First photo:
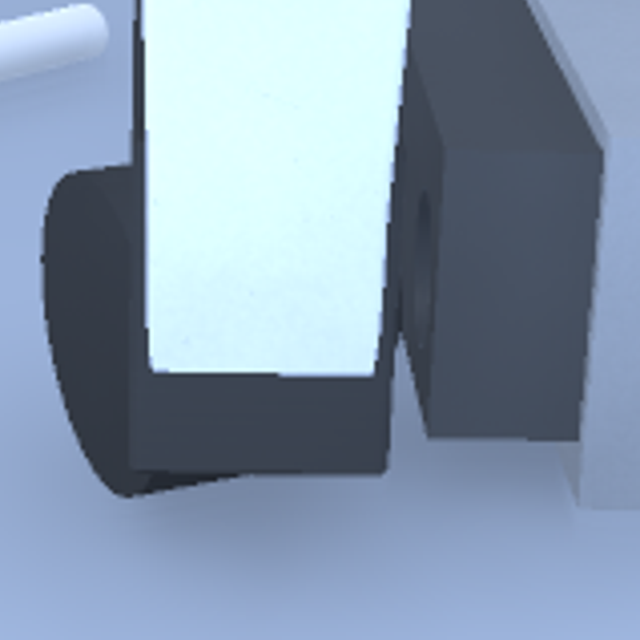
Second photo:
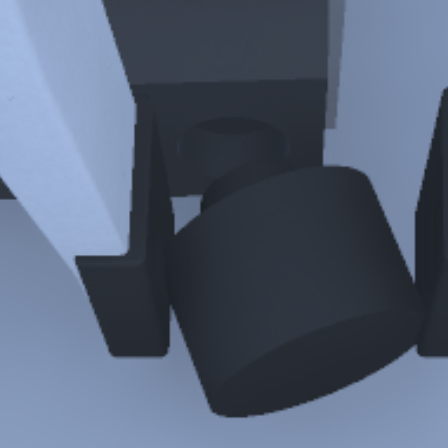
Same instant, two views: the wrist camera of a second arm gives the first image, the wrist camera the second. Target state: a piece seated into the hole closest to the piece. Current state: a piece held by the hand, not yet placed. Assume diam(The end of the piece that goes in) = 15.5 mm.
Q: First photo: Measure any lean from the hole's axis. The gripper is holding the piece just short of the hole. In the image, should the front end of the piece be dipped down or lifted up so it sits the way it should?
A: down

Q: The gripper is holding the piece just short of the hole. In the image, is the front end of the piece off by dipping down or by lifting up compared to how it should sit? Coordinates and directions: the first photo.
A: up
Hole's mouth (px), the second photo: (232, 149)
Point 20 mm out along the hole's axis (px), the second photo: (228, 271)
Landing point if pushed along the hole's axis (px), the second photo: (247, 155)
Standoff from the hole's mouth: 5.4 mm

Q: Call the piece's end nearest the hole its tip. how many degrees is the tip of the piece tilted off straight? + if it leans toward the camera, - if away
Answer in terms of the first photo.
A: -19°

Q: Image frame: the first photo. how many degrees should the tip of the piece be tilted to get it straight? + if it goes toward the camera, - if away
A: +19°
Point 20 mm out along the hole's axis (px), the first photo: (231, 264)
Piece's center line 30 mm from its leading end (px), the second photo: (318, 364)
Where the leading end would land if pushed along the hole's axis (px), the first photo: (423, 291)
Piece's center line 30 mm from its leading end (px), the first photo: (101, 335)

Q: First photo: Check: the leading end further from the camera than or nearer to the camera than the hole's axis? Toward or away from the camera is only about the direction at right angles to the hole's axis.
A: Nearer

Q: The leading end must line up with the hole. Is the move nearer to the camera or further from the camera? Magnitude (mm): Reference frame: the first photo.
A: Further, 1.5 mm
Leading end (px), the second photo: (246, 187)
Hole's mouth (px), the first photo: (422, 268)
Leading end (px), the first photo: (371, 290)

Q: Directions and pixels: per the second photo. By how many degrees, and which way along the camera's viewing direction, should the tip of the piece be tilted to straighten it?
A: 2° away from the camera

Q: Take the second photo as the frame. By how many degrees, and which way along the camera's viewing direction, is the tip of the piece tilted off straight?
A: 2° toward the camera
